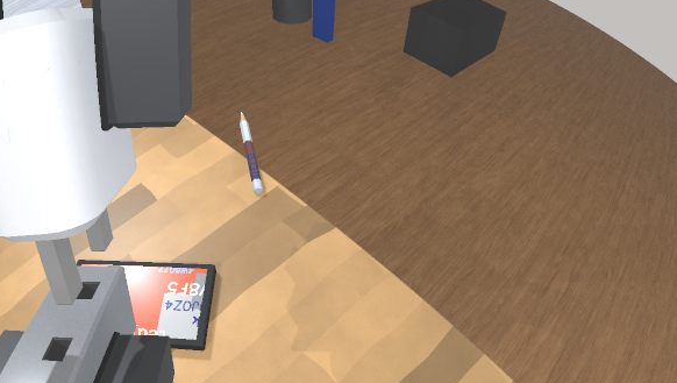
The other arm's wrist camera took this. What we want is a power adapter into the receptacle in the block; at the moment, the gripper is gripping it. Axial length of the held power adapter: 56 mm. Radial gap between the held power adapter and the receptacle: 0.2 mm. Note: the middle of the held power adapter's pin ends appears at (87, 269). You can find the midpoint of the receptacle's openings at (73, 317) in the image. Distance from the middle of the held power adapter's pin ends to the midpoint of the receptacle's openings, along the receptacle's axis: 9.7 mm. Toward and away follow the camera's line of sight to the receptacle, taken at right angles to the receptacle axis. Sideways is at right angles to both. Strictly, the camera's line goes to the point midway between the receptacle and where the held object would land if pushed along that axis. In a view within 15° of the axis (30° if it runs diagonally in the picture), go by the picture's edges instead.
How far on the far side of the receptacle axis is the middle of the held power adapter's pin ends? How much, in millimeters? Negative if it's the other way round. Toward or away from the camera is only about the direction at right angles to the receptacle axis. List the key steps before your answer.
Tip at (87, 269), receptacle at (73, 317)
Gap along the axis ≈ 9.7 mm
Pushed straight in, it lands at (96, 302)
Its miss has a component of 7.1 px away from the camera
Scale that way ≈ 2.38 px/mm
Offset = 7.1 / 2.38 = 3.0 mm
Final answer: 3.0

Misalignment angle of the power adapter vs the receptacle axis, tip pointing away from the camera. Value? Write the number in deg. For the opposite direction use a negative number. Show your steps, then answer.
If it were straight, the power adapter would be seen about 60° from end-on
It's seen about 62° from end-on
Its back end leans 62 - 60 = 2° away from the camera, so its tip points toward the camera
Final answer: -2

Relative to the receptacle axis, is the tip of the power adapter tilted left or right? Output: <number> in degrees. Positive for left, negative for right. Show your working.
Tip at (87, 269)
50 mm back along its center line: (40, 48)
If it were straight, that would be at (48, 47)
The difference has a component of 8.5 px left
At about 5.15 px/mm, that's 8.5 / 5.15 = 1.7 mm
Its back end leans asin(1.7 / 50) = 2° that way, so its tip points right
Final answer: -2

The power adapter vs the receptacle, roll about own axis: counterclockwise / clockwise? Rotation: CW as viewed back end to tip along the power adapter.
clockwise
